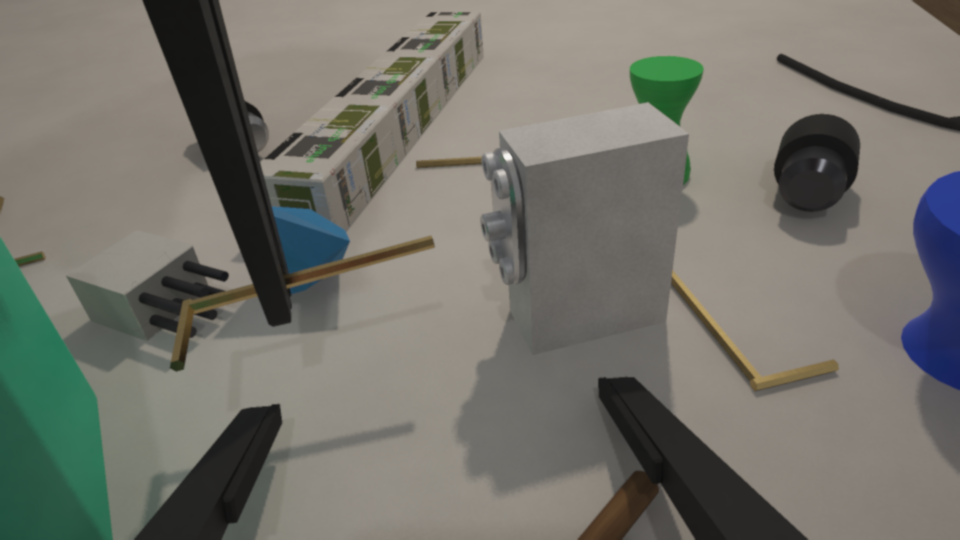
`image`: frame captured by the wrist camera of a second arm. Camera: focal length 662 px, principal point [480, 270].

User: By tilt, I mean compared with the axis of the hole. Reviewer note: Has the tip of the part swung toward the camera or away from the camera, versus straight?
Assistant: The tip has swung 3° toward the camera.
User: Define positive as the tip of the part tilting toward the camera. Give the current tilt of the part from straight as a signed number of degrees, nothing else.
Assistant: 3
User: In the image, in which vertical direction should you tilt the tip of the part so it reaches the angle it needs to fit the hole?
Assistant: Down
